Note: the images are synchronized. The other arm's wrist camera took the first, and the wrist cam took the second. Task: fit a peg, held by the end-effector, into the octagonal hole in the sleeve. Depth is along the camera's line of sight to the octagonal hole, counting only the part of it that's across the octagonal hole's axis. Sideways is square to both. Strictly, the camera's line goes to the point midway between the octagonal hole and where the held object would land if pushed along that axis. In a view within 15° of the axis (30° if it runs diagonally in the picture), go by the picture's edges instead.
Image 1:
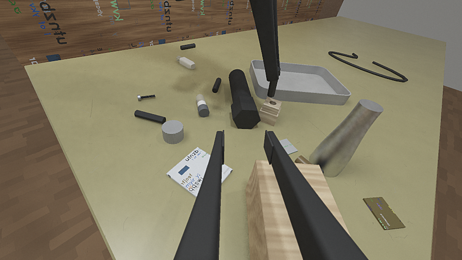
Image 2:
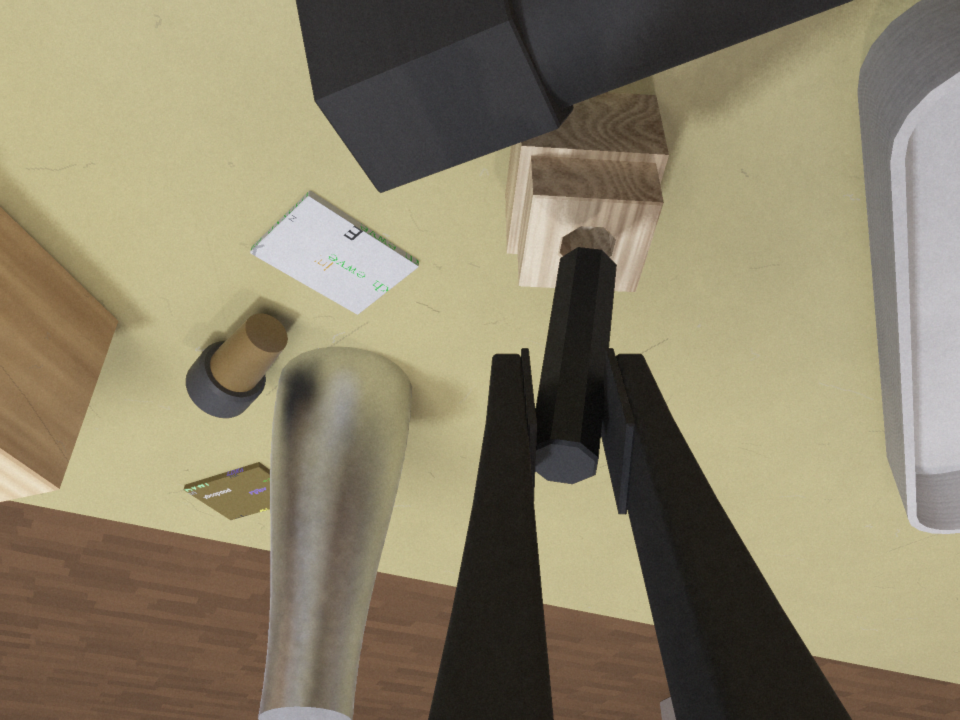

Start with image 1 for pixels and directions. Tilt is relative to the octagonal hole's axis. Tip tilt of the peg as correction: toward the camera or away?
As correction, the tip should be tilted 9.6° toward the camera.
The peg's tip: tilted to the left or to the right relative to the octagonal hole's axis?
Right
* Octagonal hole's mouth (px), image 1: [272, 102]
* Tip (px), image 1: [270, 95]
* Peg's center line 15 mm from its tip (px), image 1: [272, 86]
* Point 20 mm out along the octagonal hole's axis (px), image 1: [277, 90]
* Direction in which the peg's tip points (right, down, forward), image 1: [0.02, 0.64, 0.77]
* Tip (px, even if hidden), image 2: [587, 268]
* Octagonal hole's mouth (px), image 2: [587, 247]
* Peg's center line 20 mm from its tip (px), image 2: [576, 349]
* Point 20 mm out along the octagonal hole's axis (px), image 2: [596, 328]
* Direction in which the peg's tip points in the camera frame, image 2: [0.17, -0.72, 0.68]
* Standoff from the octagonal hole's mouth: 11.7 mm
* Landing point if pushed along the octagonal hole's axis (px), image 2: [582, 222]
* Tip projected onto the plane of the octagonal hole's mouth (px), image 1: [268, 102]
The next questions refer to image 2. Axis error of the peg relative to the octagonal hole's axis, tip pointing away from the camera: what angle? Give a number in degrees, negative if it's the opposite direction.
6.0
